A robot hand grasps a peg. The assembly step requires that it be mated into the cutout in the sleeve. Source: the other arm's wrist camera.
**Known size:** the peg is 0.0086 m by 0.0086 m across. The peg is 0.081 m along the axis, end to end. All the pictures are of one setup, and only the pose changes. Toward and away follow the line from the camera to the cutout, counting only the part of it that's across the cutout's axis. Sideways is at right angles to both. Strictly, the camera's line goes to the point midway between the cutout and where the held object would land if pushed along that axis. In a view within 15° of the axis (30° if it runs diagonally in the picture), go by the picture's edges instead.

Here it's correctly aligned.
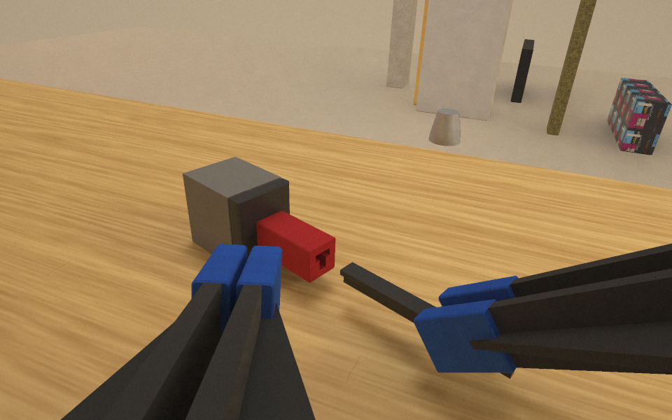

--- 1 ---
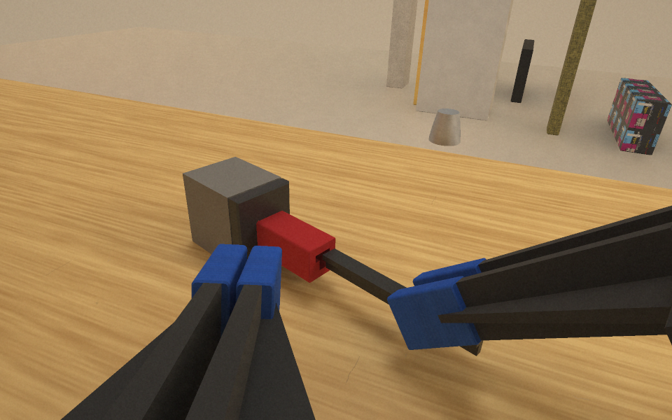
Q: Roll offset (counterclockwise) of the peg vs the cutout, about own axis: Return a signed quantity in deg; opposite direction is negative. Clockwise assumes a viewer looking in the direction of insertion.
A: -2
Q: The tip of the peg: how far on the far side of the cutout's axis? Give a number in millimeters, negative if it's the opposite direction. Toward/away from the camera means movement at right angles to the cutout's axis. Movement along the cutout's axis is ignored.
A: +1.8
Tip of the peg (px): [328, 258]
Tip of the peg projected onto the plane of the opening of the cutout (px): [326, 257]
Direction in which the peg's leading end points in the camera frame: [-0.73, -0.34, 0.60]

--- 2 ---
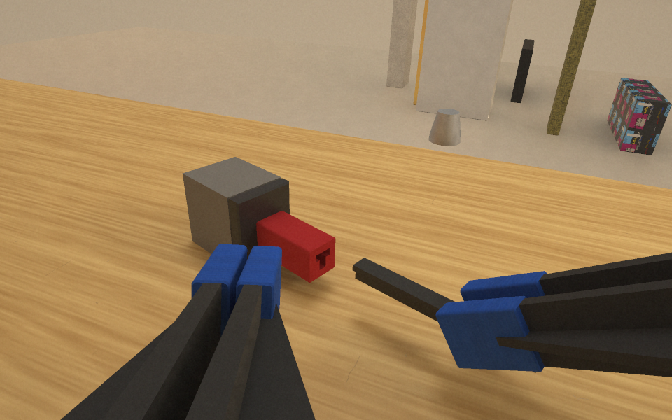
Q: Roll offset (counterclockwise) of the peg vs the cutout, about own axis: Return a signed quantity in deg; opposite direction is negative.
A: -2
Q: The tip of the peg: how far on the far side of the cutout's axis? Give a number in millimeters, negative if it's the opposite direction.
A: -3.9
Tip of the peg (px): [357, 269]
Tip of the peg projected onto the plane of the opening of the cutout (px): [323, 250]
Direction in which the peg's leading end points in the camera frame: [-0.77, -0.33, 0.55]

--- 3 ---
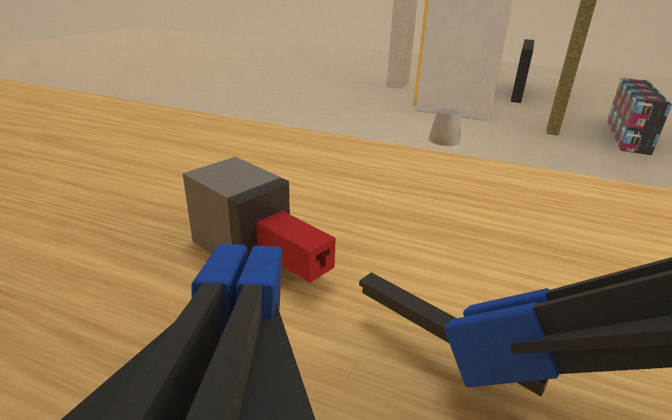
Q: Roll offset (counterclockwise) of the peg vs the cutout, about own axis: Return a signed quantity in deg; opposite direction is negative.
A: 0
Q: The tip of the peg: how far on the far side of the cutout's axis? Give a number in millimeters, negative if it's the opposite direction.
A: +0.2
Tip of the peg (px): [364, 283]
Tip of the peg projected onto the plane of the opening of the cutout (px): [323, 260]
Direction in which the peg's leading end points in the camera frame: [-0.74, -0.34, 0.58]
